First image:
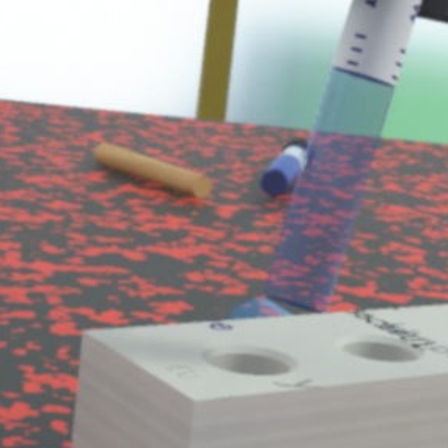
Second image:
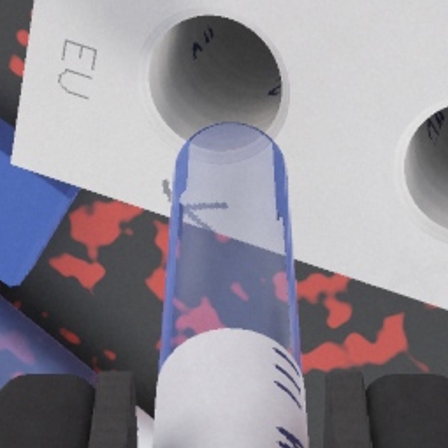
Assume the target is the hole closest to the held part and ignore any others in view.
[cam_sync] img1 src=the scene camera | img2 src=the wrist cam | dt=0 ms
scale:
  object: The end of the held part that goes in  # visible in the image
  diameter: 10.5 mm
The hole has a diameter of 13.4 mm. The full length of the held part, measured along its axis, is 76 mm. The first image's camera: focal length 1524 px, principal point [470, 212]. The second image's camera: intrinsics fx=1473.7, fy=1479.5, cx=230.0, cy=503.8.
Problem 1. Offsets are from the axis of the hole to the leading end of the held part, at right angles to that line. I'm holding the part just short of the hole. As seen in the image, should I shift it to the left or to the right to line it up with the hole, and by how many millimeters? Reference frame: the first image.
To the left, 6 mm
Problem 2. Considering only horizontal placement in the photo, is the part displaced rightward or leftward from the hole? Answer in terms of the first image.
It's displaced rightward.
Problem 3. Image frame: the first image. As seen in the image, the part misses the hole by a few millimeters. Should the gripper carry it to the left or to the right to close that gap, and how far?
To the left, 6 mm
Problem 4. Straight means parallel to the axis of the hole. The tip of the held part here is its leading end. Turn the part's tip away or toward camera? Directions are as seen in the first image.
away
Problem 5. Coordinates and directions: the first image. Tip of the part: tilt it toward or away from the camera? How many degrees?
Away, 10°
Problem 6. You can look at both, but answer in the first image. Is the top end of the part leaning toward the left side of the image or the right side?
Right side
